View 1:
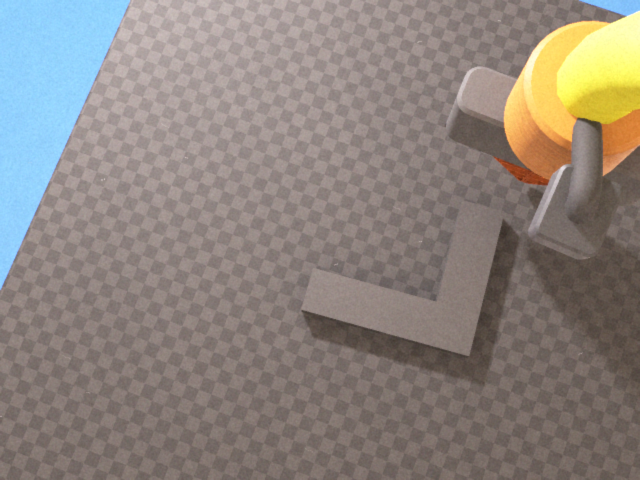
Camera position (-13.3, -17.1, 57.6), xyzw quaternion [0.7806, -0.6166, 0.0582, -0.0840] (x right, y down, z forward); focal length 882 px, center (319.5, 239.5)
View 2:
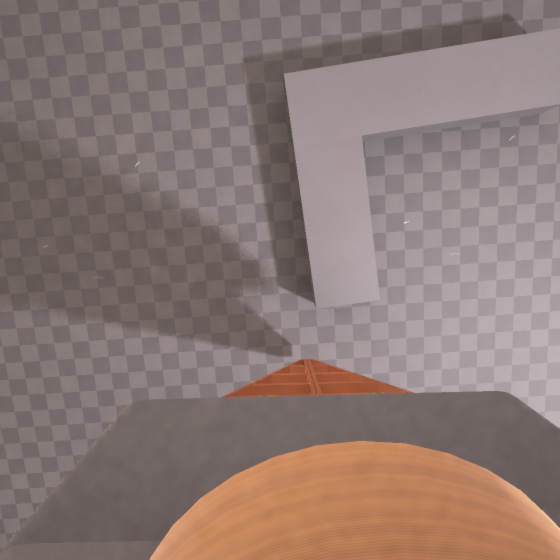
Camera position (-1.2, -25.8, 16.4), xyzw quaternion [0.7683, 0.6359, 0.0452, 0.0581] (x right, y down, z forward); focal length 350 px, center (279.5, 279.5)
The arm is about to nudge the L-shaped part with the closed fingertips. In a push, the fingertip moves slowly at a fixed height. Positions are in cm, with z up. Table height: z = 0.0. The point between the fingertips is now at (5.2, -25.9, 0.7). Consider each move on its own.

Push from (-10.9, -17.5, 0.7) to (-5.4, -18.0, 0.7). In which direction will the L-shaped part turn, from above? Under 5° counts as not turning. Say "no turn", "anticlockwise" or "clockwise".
clockwise

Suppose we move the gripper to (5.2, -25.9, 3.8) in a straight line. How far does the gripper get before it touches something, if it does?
All the way

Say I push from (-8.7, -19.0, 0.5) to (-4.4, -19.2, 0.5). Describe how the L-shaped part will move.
It slides, and turns clockwise by about 15° (seen from above).

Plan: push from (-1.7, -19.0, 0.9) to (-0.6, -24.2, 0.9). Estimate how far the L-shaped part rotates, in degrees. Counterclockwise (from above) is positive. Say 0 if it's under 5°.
-16

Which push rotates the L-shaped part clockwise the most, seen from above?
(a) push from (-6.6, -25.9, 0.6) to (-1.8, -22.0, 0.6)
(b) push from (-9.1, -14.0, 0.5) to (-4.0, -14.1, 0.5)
(b)

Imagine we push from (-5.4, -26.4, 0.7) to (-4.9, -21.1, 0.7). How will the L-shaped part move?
It slides, and turns clockwise by about 15° (seen from above).

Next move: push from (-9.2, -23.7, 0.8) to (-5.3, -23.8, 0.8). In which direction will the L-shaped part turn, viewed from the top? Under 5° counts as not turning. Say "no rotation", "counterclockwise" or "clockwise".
counterclockwise

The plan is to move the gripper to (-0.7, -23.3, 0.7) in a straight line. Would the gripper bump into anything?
Yes.

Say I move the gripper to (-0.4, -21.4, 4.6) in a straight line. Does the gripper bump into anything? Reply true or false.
false

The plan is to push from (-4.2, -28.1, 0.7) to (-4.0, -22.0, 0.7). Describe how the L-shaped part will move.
It slides along with almost no turn.

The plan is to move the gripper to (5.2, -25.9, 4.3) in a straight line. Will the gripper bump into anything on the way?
No.

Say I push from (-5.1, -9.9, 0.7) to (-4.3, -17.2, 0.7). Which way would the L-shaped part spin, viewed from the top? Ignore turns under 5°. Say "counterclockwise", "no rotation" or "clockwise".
no rotation
